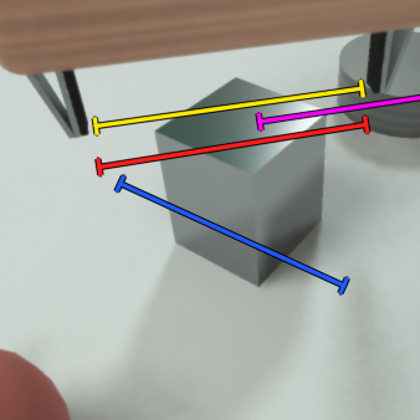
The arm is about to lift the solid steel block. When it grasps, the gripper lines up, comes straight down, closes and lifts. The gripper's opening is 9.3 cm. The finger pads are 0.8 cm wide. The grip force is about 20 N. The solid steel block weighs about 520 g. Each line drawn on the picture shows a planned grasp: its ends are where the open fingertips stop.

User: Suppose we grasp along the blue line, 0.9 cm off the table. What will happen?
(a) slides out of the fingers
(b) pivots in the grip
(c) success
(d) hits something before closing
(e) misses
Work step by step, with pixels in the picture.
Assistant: Open fingertips: (120, 183) and (343, 285)
Way in: clear.
The fingers overlap it by 3.9 cm from their tips.
Width at the pads: 3.6 cm
Once gripped, the pads press on it head-on.
Weight: about 520 g
Center of mass: (247, 180), 1.2 cm horizontally from the middle of where it's gripped
The pads can hold that.
Answer: c
